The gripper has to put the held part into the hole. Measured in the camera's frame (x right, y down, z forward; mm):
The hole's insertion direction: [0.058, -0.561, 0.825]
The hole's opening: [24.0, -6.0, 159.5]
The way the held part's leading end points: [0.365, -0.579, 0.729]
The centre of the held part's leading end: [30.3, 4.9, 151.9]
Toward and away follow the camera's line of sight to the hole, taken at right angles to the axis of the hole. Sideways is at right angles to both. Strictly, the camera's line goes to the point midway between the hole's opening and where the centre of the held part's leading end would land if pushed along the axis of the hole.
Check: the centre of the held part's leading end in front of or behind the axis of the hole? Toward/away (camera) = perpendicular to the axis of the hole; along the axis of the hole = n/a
behind
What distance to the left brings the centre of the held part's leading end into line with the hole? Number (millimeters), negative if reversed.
5.8
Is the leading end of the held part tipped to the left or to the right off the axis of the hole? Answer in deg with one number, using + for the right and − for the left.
19
